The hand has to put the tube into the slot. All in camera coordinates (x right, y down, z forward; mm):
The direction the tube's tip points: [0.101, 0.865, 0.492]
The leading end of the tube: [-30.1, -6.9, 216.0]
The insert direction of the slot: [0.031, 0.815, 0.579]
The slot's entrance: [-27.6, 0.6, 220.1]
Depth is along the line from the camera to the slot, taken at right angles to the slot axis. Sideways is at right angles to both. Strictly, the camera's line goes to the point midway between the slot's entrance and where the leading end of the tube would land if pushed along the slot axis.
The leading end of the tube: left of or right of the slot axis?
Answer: left

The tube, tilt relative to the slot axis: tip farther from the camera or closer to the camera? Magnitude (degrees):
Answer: 6° closer

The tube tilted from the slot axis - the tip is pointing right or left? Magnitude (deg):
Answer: 3° right

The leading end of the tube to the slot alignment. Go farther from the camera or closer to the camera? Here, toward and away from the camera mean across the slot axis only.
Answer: closer
